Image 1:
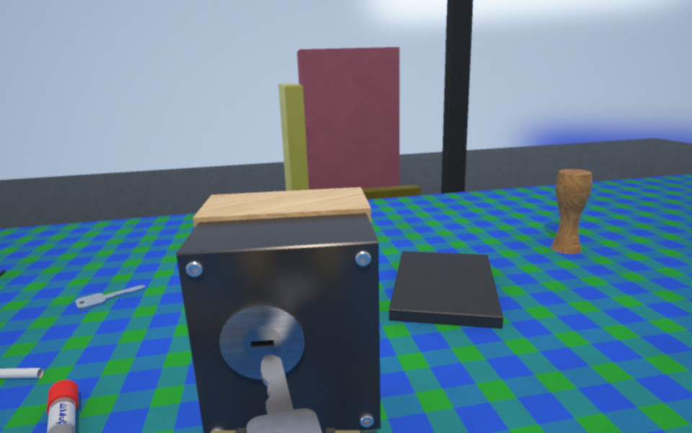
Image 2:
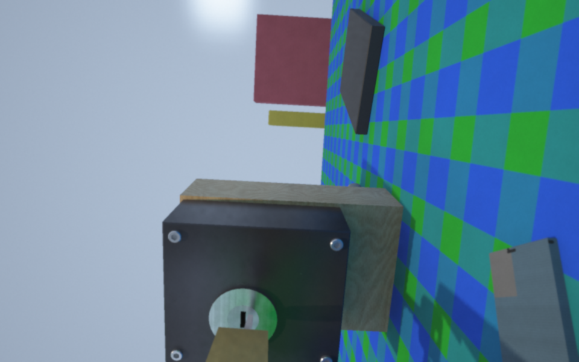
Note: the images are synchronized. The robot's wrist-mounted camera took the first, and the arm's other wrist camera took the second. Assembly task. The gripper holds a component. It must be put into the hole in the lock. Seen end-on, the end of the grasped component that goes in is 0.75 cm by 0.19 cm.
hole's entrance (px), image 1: (262, 343)
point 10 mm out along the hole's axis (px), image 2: (240, 334)
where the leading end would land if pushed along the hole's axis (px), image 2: (251, 315)
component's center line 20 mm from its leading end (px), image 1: (275, 393)
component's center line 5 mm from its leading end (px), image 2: (249, 325)
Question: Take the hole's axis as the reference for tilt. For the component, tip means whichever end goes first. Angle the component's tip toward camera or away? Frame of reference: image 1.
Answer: toward
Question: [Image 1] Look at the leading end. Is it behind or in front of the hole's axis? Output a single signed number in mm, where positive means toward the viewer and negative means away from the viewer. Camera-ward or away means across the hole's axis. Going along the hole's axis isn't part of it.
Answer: -3.0
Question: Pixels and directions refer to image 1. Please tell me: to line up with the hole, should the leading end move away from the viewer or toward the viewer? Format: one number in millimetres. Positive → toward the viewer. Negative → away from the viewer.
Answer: 3.0
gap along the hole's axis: 3.6 mm
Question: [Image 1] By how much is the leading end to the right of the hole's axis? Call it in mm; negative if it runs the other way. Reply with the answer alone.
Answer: 2.8
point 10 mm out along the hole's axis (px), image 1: (259, 360)
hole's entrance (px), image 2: (243, 319)
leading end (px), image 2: (250, 320)
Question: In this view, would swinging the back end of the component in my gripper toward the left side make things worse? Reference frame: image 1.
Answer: No
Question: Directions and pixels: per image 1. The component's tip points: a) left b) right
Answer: a
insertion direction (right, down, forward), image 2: [-0.01, -0.23, 0.97]
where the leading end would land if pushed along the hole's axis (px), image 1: (269, 351)
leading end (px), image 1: (268, 357)
